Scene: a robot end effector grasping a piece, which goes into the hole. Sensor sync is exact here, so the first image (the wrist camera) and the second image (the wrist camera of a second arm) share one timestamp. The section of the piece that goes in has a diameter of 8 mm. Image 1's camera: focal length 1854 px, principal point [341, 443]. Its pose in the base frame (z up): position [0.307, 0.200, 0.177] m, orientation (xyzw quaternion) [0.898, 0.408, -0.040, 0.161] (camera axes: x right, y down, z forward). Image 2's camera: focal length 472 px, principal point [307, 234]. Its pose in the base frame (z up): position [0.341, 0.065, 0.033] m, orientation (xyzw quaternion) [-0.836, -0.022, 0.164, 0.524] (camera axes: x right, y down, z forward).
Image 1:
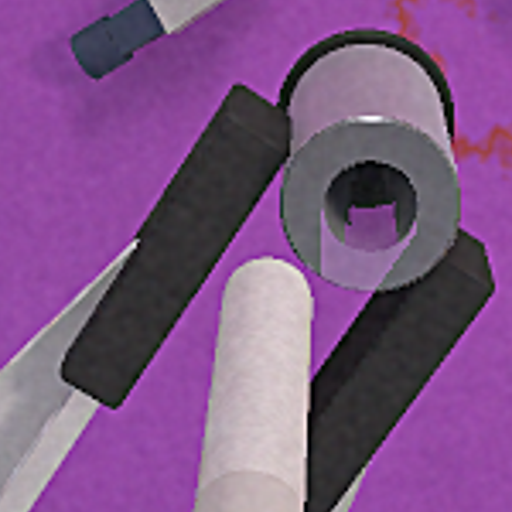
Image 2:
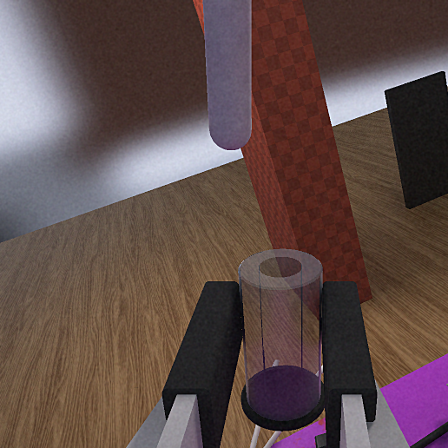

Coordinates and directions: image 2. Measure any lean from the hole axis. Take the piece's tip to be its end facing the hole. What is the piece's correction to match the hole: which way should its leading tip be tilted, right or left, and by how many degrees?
Right, 2.6 degrees
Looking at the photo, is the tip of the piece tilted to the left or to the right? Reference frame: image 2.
To the left.
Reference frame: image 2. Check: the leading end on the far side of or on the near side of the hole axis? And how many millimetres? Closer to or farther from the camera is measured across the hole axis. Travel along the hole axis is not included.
near side, 3.6 mm
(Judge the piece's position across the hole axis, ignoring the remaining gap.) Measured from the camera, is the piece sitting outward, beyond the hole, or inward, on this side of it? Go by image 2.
Inward
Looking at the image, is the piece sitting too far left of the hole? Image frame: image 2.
Yes
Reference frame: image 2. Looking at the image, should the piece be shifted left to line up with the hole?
No
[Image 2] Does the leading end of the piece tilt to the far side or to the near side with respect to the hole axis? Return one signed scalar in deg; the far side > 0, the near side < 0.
5.6
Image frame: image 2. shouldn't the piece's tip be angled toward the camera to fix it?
yes
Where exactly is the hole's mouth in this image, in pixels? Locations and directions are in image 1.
[370, 207]
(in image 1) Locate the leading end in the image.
[268, 284]
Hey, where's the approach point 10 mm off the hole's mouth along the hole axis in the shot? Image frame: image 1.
[372, 235]
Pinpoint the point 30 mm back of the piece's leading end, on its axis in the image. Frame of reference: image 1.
[254, 447]
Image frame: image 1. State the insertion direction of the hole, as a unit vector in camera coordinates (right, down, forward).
[0.00, -0.40, 0.92]
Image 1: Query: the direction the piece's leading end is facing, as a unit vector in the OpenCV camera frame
[0.00, -0.50, 0.87]
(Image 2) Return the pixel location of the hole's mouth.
[280, 266]
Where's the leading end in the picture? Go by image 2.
[231, 148]
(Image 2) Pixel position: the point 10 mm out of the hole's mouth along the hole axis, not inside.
[279, 226]
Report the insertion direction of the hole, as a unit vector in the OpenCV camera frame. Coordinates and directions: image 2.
[0.00, 0.91, 0.41]
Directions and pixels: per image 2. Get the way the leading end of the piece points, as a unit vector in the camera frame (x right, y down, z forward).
[-0.06, 0.87, 0.49]
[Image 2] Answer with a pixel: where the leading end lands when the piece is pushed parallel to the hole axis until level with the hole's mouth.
[239, 276]
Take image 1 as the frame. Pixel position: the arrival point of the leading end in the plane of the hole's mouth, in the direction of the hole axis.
[277, 197]
